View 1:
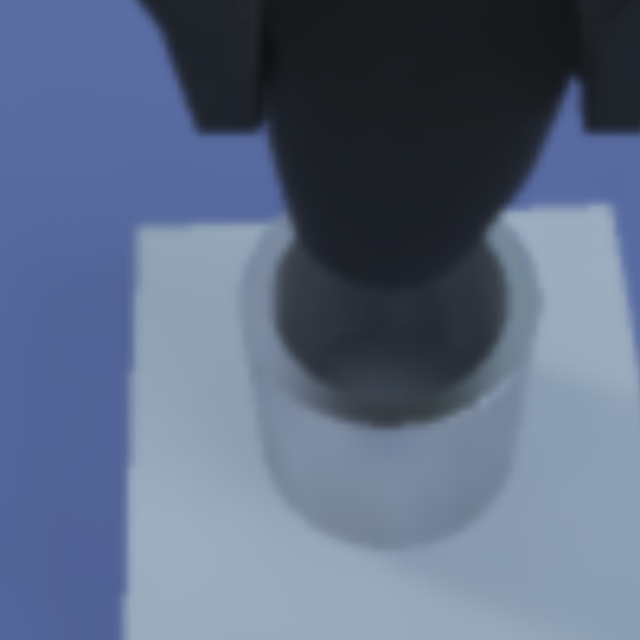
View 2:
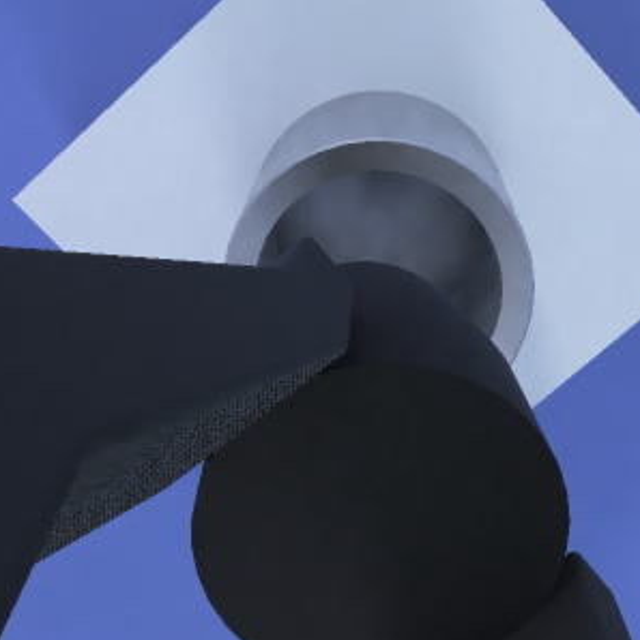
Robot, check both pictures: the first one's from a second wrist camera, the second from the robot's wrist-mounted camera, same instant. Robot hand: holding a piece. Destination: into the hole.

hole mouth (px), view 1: (390, 295)
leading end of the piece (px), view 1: (385, 204)
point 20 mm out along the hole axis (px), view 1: (390, 212)
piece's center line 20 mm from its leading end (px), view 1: (406, 103)
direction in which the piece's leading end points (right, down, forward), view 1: [-0.11, 0.62, 0.77]
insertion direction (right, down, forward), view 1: [0.00, 0.64, 0.77]
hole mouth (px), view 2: (378, 292)
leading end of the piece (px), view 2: (361, 360)
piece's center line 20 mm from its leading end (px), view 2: (371, 445)
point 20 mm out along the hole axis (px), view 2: (377, 341)
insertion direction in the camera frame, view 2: [0.00, -0.28, 0.96]
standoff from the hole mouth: 24.4 mm
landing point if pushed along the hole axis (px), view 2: (364, 298)
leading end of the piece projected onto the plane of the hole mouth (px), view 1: (386, 307)
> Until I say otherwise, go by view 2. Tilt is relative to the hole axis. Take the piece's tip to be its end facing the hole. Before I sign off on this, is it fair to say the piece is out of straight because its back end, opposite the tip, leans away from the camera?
Yes
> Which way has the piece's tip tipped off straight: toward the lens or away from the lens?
Toward the lens, by 6°.
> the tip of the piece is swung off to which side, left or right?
left
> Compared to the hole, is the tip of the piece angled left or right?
Left.
